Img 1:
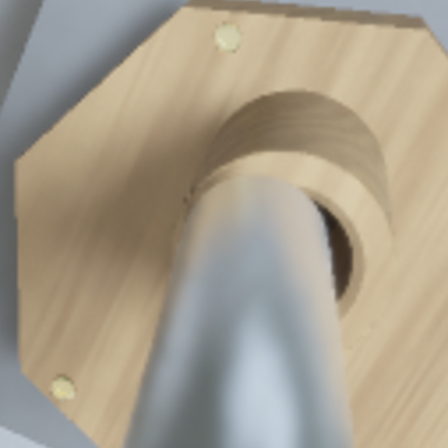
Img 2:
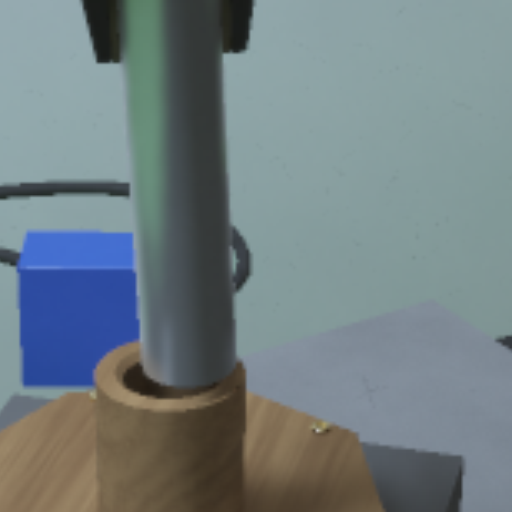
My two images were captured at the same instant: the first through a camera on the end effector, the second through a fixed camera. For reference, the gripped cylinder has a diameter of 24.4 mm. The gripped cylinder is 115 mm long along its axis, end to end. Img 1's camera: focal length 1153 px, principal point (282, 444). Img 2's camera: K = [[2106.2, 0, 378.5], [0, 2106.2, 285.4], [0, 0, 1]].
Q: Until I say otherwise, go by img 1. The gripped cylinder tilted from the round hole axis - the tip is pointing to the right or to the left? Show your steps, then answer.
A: Tip at (255, 244)
50 mm back along its center line: (247, 351)
If it were straight, that would be at (227, 363)
The difference has a component of 17.9 px to the right
At about 7.71 px/mm, that's 17.9 / 7.71 = 2.3 mm
Its tail end leans asin(2.3 / 50) = 3° that way, so its tip points to the left
Answer: left

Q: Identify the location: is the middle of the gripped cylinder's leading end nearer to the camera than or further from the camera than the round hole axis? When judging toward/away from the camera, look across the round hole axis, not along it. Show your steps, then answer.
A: Img 1: tip at (255, 244), round hole at (281, 265)
Img 2: tip at (190, 368), round hole at (170, 371)
Let g be the gap along the axis, d the offset away from img 1's camera, and s the offset to the right in img 1
s ≈ -5.1 mm
In img 1 it looks -2.8 mm out along the axis: 0.33 g + 0.94 d + 0.04 s = -2.8
In img 2 it looks 0.7 mm out along the axis: 0.87 g + 0.49 d + 0.01 s = 0.7
Solving: g = 3.0 mm, d = -3.8 mm
Answer: nearer

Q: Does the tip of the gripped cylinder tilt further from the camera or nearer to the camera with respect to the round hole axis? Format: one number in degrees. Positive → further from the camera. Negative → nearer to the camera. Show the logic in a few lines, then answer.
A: Tip at (255, 244)
50 mm back along its center line: (247, 351)
If it were straight, that would be at (227, 363)
The difference has a component of 15.4 px nearer to the camera
At about 7.05 px/mm, that's 15.4 / 7.05 = 2.2 mm
Its tail end leans asin(2.2 / 50) = 3° that way, so its tip points further from the camera
Answer: 3

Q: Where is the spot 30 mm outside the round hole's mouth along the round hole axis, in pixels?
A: (270, 331)

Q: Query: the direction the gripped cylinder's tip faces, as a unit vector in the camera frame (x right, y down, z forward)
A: [0.00, -0.44, 0.90]

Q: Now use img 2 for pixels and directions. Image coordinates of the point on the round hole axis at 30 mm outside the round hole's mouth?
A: (169, 267)

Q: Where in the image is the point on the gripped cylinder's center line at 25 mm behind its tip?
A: (185, 284)

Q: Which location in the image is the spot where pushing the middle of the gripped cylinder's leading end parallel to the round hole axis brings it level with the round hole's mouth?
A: (190, 378)

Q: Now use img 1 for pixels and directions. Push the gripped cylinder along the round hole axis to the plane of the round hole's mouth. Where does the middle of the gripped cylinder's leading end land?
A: (256, 238)

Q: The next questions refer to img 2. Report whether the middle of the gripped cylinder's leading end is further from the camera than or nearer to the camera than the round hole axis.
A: nearer

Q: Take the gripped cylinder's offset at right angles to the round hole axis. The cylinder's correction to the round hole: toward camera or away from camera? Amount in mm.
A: Away from camera, 3.8 mm.
